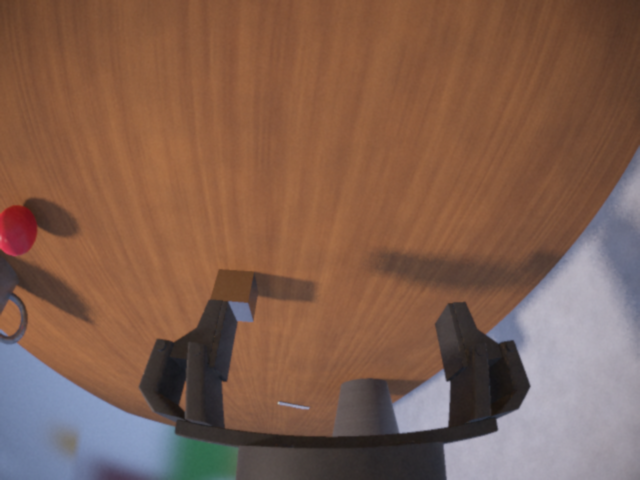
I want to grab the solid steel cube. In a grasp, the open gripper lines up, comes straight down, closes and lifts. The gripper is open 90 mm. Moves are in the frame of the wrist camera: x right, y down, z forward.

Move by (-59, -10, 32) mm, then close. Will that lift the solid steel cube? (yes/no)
no

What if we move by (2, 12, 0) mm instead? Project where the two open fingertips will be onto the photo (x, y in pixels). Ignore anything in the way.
(239, 337) and (442, 337)

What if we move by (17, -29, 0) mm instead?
(270, 244) and (475, 247)
